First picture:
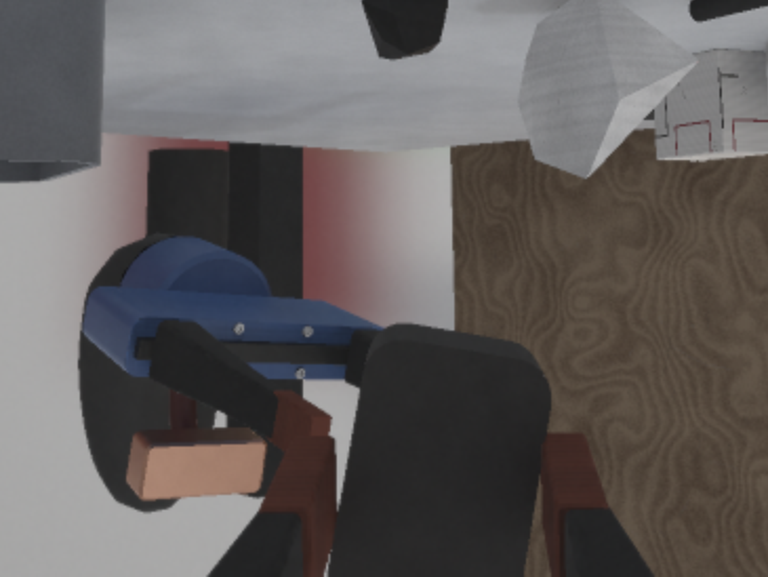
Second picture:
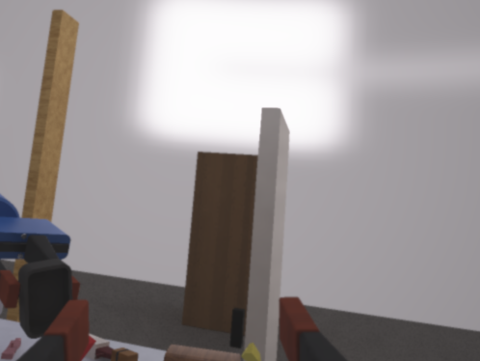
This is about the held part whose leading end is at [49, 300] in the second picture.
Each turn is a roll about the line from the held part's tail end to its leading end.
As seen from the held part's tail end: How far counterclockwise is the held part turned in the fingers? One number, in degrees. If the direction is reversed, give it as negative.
-11.1

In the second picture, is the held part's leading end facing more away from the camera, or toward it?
toward

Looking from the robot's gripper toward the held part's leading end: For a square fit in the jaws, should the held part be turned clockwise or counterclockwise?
counterclockwise

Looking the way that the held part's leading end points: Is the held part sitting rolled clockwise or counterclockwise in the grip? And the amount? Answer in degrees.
11.1 deg clockwise

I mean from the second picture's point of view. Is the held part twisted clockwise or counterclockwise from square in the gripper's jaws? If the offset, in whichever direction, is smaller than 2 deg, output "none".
counterclockwise
